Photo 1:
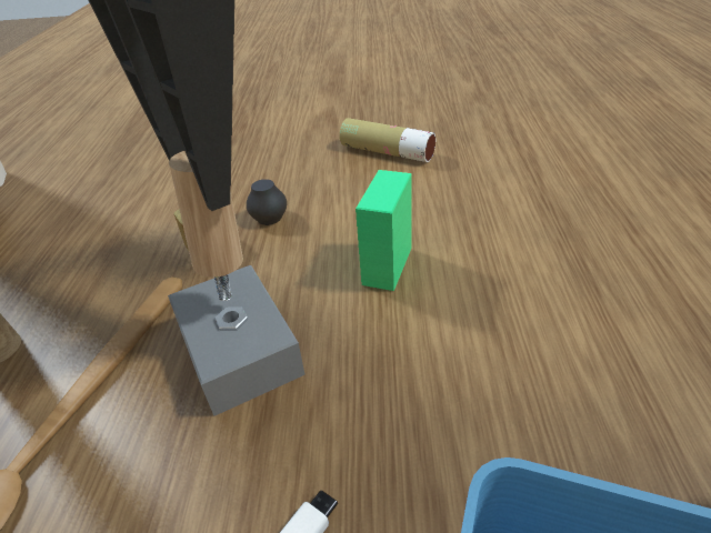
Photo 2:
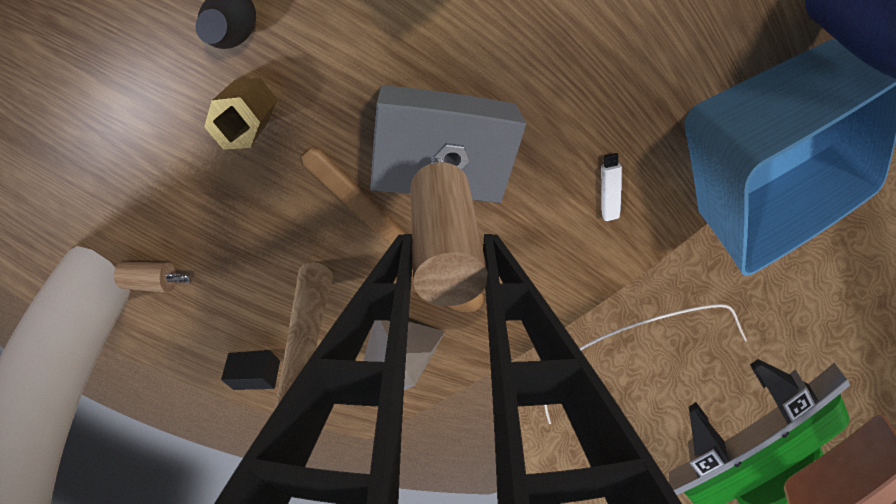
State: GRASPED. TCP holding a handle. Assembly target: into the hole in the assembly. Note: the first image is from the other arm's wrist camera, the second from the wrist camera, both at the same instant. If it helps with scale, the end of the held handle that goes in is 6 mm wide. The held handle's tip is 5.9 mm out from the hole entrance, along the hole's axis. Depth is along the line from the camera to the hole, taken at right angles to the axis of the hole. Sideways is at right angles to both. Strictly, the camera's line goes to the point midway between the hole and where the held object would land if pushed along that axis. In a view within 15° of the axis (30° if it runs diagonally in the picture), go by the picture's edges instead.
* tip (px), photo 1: (225, 297)
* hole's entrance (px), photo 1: (230, 316)
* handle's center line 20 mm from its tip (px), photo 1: (217, 261)
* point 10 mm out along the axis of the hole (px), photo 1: (225, 300)
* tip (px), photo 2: (436, 162)
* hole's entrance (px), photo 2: (452, 159)
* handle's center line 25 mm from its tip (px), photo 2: (440, 195)
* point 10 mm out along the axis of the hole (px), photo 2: (454, 172)
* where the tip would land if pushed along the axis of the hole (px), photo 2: (436, 155)
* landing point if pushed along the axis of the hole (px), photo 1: (228, 306)

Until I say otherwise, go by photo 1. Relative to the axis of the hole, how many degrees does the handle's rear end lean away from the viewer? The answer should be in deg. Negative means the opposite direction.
0

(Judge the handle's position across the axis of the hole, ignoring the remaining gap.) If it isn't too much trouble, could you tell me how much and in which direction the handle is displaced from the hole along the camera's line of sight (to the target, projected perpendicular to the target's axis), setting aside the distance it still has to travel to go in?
7 mm away from the camera

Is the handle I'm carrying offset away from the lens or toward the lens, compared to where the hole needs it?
It's offset away from the lens.

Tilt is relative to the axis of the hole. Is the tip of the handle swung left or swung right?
It's swung left.
